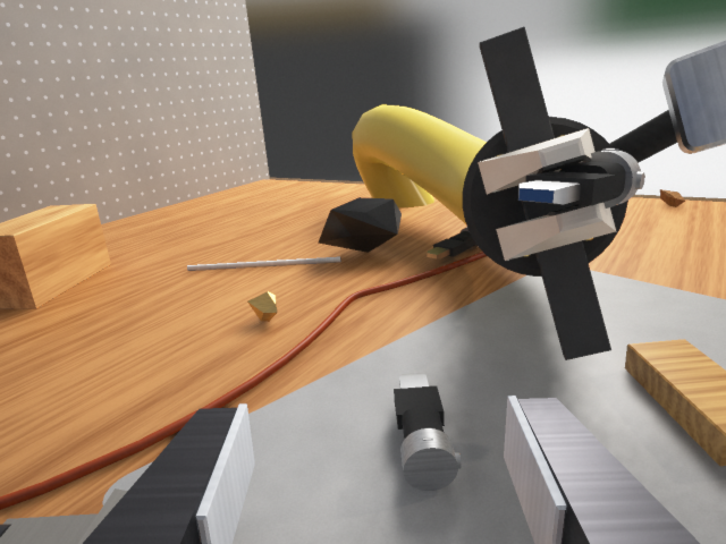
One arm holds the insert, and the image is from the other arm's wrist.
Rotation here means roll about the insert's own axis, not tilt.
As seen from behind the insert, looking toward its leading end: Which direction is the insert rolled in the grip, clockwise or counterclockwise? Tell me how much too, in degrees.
Counterclockwise, 21°
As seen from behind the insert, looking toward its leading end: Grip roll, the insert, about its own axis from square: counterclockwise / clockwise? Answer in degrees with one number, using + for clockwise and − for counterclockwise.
-21
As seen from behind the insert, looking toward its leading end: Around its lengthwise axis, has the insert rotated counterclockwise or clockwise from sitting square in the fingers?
Counterclockwise
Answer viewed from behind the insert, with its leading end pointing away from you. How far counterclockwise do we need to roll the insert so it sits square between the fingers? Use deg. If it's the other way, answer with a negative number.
-21
